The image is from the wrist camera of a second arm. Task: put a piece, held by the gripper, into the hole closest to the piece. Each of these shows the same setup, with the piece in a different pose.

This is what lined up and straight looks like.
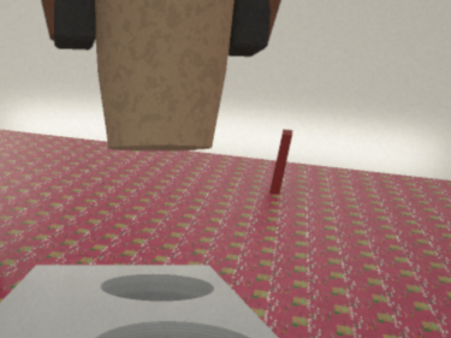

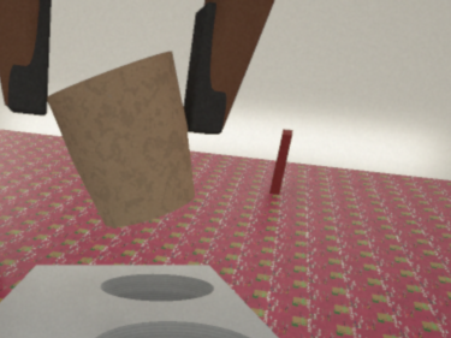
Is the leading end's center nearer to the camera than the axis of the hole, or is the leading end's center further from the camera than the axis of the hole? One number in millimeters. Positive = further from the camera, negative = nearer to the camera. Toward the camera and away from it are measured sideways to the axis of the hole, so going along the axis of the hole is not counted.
5.6
